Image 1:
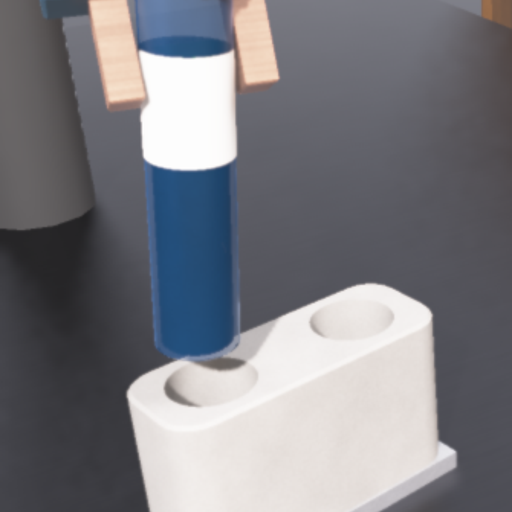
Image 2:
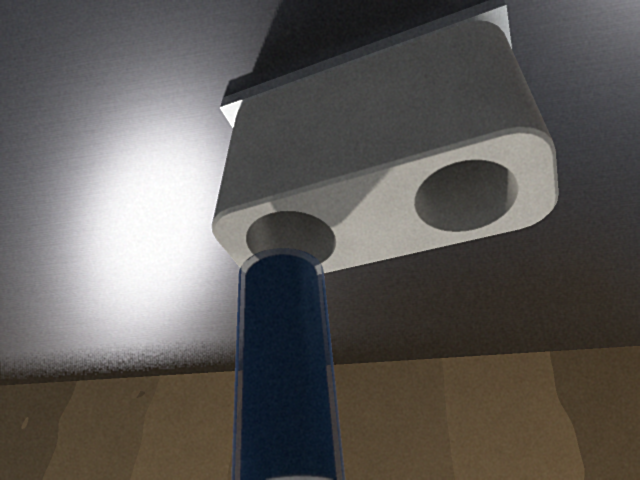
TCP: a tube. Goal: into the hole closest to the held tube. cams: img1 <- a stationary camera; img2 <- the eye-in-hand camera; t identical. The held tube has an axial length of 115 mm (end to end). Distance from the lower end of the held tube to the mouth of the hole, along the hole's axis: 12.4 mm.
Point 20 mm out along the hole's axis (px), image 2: (286, 298)
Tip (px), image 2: (281, 272)
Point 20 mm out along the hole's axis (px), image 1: (202, 321)
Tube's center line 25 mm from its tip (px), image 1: (194, 263)
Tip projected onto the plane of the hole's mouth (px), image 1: (203, 380)

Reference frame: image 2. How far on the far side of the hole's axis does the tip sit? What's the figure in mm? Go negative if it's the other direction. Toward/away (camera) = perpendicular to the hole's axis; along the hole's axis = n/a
-1.3

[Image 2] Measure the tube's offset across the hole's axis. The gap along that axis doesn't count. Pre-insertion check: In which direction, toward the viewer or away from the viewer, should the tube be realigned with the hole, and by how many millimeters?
Away from the viewer, 1.3 mm
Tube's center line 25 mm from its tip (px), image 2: (284, 353)
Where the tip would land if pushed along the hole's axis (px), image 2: (284, 238)

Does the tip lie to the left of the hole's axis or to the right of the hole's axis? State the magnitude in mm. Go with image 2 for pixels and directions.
2.0 mm left

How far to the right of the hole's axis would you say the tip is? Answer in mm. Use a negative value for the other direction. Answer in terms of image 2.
-2.0
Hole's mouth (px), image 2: (291, 242)
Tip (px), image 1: (198, 343)
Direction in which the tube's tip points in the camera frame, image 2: [-0.07, -0.75, 0.66]

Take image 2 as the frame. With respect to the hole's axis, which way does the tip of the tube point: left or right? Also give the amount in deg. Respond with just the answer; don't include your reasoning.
6 degrees left

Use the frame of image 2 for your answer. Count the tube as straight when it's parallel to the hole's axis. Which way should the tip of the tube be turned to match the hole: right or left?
Right
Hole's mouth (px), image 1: (211, 381)
